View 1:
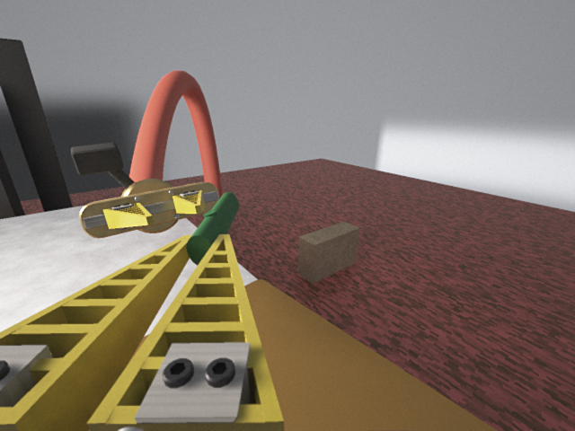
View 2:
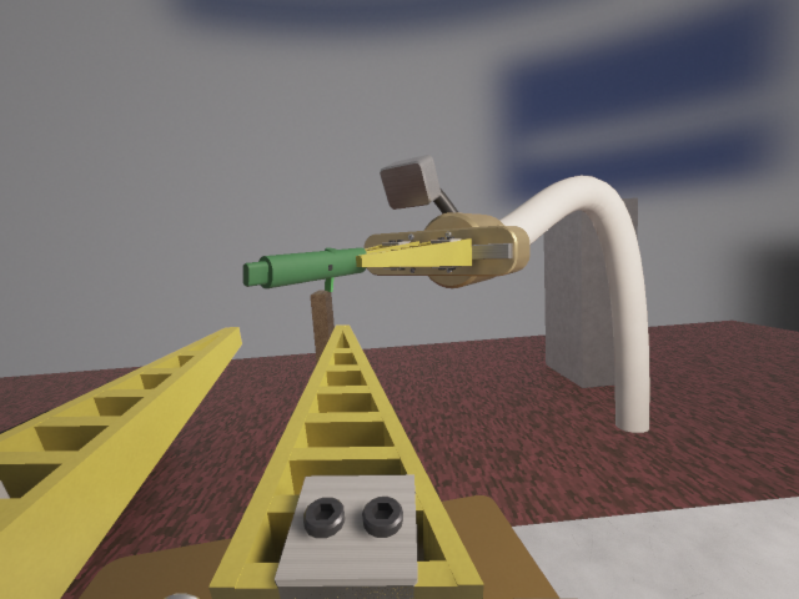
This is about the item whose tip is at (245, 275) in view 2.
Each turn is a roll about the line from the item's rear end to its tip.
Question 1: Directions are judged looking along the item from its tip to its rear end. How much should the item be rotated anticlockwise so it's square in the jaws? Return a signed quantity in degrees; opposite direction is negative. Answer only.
+13
